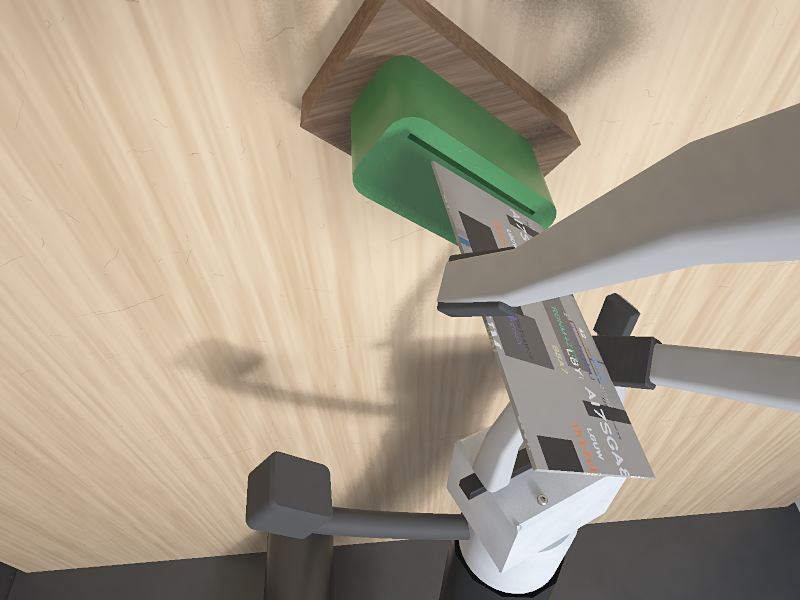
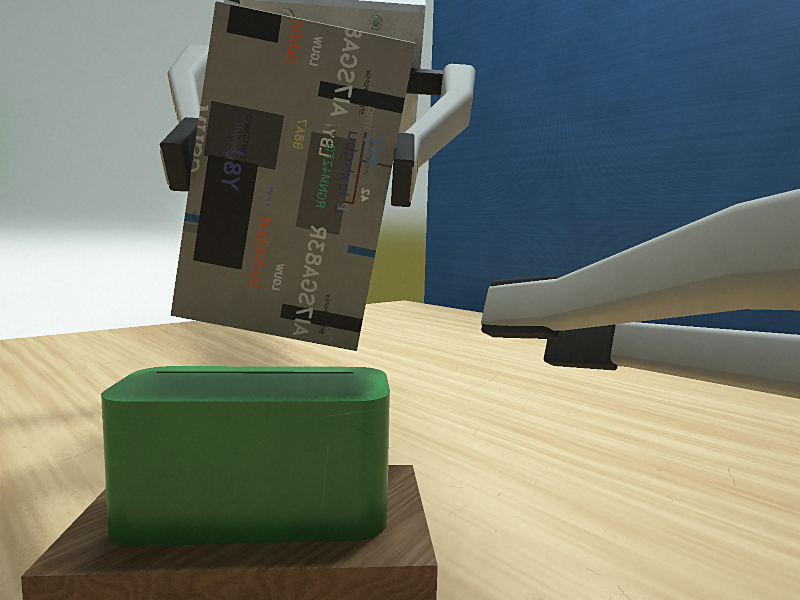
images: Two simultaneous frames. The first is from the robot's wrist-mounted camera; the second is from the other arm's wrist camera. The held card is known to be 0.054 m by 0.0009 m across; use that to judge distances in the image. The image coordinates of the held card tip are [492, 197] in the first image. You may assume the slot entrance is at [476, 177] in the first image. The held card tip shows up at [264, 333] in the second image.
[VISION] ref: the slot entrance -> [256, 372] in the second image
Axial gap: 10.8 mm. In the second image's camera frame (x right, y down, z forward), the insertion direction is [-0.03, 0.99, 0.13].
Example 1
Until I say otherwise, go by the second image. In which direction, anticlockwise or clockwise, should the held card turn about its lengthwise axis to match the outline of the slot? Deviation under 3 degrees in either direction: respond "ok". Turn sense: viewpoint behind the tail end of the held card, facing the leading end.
Anticlockwise
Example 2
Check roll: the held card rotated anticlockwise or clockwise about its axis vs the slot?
Clockwise
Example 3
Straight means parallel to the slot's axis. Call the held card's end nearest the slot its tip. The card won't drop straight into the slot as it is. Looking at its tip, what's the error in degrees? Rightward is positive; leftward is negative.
-9.4°
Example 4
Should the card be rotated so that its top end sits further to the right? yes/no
no
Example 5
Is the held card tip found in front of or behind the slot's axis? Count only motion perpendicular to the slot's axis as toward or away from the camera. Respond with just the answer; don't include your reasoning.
Behind
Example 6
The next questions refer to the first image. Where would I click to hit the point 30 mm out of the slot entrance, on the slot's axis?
[493, 243]
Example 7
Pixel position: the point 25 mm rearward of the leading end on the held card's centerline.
[517, 261]
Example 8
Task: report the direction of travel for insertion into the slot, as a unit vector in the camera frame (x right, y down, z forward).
[-0.08, -0.78, 0.63]
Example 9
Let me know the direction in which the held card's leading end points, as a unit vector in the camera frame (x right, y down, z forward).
[-0.20, -0.83, 0.53]
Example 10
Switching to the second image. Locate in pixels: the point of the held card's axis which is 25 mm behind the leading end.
[278, 247]
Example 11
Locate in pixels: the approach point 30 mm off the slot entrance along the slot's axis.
[255, 267]
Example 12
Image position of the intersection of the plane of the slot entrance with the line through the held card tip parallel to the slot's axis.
[264, 370]
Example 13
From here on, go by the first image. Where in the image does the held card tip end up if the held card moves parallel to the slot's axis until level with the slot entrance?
[485, 175]
